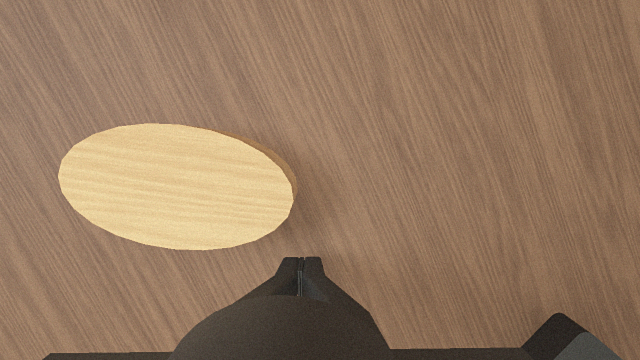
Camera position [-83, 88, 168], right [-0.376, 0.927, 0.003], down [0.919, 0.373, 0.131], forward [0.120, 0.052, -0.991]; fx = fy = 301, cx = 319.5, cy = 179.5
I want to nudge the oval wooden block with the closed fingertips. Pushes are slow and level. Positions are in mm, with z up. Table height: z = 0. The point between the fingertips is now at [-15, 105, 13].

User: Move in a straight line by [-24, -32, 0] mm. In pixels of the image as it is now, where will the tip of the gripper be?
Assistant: [261, 206]

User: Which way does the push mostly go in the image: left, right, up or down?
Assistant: up

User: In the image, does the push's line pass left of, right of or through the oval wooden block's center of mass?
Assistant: Right of it

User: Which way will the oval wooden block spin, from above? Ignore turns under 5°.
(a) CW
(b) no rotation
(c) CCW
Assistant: c

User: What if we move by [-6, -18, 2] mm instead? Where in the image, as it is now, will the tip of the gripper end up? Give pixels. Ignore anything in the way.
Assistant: [275, 247]

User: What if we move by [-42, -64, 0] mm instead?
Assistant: [216, 152]
